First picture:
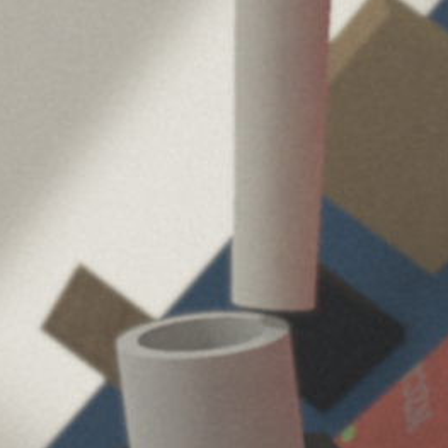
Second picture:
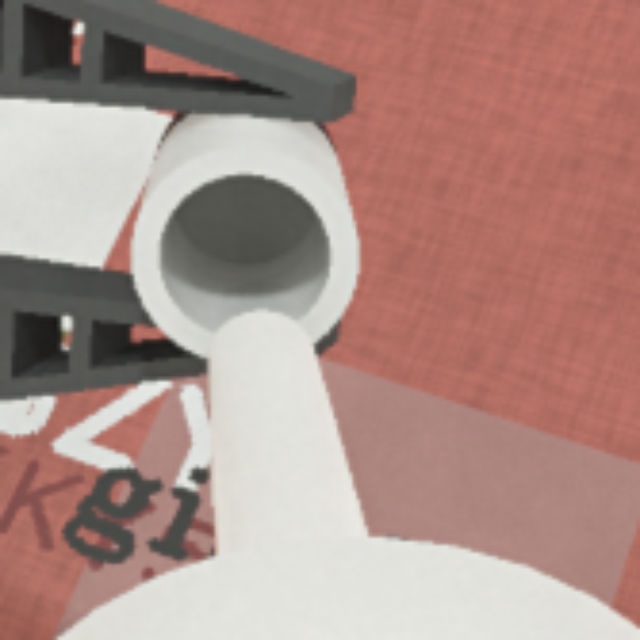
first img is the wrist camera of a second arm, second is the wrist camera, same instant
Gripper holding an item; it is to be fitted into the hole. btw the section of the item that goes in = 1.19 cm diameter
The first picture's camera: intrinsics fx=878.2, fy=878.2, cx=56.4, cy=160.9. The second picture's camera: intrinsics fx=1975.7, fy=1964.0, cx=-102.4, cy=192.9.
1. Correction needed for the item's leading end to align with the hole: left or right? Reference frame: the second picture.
left
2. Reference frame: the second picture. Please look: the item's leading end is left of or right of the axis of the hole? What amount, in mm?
1.8 mm right
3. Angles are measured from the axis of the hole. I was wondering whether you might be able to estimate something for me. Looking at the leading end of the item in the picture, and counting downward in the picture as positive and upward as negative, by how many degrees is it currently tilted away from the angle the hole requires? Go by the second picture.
-9°
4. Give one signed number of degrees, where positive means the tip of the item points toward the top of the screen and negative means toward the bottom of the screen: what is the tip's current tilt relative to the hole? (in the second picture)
9
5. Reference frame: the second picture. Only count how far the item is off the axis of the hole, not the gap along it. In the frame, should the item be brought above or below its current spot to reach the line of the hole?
Above
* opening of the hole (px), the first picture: (201, 333)
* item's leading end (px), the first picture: (272, 304)
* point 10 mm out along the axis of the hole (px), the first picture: (190, 250)
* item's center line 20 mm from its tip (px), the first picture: (278, 137)
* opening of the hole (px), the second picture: (244, 257)
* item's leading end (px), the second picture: (261, 358)
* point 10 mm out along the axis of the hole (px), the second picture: (243, 282)
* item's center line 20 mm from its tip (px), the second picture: (278, 463)
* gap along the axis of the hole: 2.2 mm
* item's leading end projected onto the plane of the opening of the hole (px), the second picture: (261, 352)
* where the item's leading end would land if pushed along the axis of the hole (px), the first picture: (274, 321)
